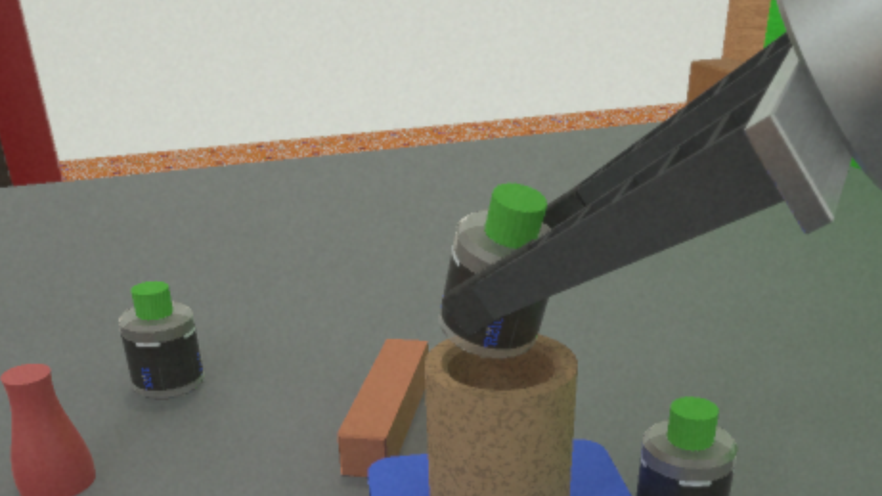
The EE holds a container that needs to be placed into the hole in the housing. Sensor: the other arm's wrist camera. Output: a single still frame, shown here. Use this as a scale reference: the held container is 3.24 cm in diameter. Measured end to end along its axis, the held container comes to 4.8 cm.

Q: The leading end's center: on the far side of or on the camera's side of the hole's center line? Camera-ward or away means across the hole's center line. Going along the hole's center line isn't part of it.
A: far side
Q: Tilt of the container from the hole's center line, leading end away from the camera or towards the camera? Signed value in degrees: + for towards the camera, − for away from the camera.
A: -12
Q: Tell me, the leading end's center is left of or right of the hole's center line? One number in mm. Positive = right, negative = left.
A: -4.6
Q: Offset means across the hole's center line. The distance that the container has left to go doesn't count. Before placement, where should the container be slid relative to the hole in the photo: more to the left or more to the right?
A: It should be slid more to the right.
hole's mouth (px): x=501, y=361
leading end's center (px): x=487, y=330
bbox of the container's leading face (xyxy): [444, 304, 529, 358]
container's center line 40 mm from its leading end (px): x=513, y=223
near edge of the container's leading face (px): x=484, y=357
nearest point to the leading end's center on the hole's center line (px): x=501, y=345
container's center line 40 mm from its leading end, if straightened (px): x=487, y=209
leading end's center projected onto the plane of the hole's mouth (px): x=487, y=347
